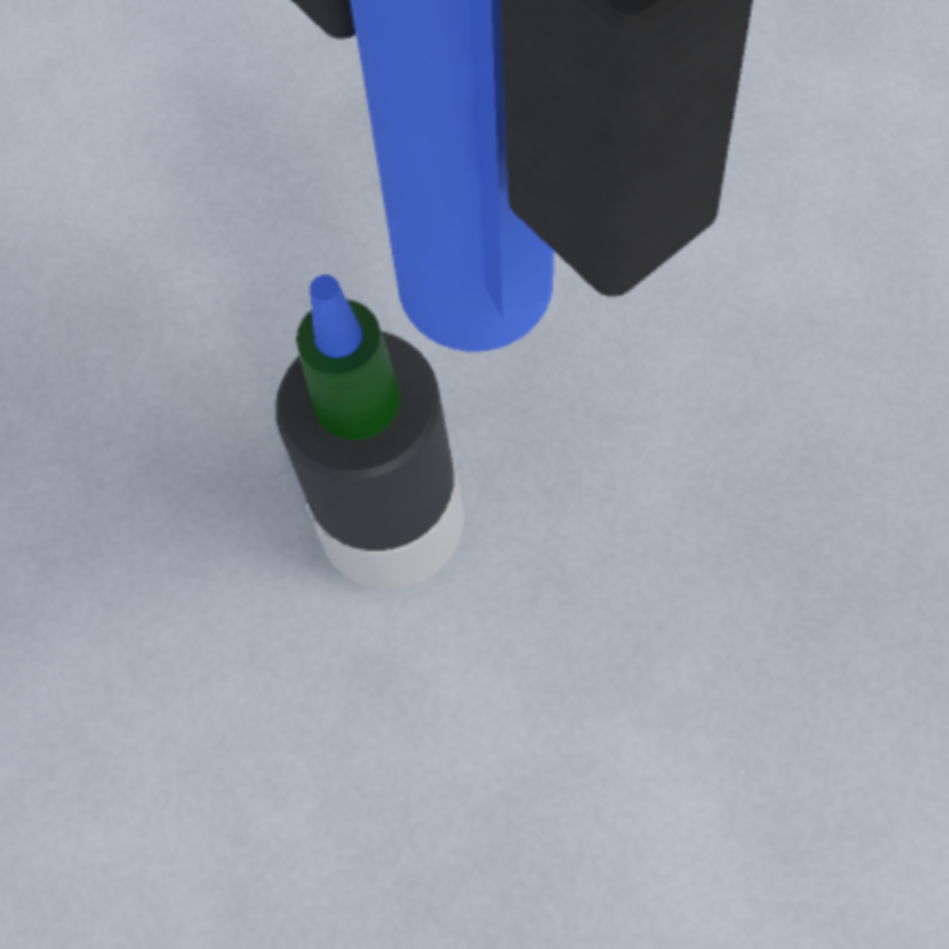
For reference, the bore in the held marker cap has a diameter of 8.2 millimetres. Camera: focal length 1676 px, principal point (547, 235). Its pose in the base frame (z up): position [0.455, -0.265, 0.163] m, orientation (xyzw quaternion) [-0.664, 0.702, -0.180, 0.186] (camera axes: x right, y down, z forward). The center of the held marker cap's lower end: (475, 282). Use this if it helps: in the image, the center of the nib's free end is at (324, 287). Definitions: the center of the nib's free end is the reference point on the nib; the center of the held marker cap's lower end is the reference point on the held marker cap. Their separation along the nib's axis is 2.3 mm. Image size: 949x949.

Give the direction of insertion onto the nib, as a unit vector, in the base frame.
[0.00, 0.00, -1.00]

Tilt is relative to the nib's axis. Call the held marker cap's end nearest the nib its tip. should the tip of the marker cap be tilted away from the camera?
no

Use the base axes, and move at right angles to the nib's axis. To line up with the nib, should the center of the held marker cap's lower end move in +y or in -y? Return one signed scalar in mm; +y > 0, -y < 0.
11.6

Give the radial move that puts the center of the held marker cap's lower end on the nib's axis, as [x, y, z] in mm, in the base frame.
[1.5, 11.6, 0.0]

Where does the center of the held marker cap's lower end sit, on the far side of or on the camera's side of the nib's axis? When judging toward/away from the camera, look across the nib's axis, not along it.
Camera's side

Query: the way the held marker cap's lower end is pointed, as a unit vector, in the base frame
[0.04, 0.03, -1.00]
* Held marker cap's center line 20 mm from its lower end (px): (466, 143)
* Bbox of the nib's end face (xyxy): [309, 274, 339, 300]
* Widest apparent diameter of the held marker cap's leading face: 156 px
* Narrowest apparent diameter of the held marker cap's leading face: 139 px
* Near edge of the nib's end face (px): (326, 300)
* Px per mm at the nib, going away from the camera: 11.5
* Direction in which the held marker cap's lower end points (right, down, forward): [-0.01, 0.47, 0.88]
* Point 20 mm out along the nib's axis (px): (282, 143)
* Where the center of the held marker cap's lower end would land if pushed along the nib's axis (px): (477, 296)
